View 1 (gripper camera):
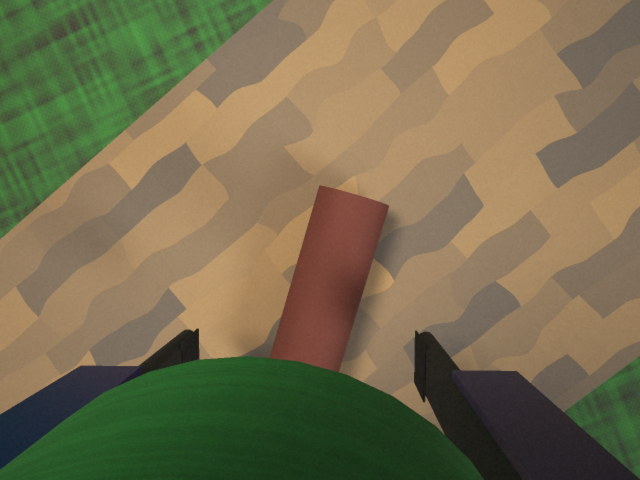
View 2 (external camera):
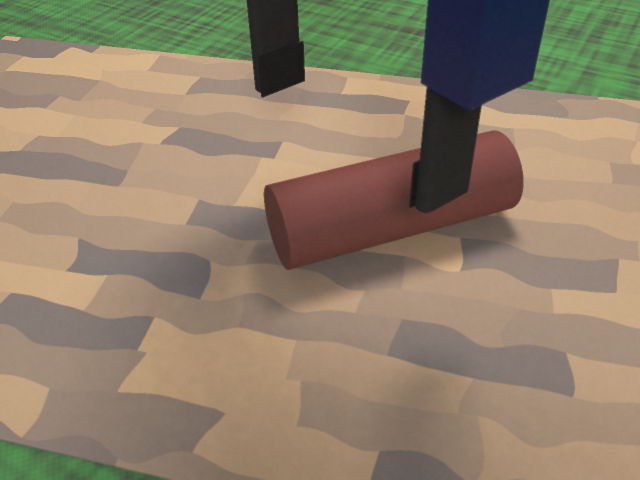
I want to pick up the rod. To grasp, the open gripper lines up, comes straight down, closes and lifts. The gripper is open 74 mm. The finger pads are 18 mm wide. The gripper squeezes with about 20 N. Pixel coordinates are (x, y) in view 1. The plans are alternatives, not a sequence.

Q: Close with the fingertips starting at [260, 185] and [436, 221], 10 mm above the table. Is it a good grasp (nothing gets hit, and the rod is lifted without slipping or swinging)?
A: Yes

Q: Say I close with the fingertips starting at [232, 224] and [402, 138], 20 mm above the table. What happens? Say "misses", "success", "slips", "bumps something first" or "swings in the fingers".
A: slips

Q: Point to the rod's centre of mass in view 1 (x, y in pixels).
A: [324, 296]

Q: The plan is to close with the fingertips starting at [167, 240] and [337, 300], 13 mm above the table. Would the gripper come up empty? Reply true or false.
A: true

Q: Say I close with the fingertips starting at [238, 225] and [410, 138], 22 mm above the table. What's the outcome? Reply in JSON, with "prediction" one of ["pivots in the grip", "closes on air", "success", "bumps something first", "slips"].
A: {"prediction": "slips"}

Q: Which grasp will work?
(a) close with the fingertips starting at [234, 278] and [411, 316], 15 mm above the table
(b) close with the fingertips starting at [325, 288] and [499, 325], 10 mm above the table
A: (a)
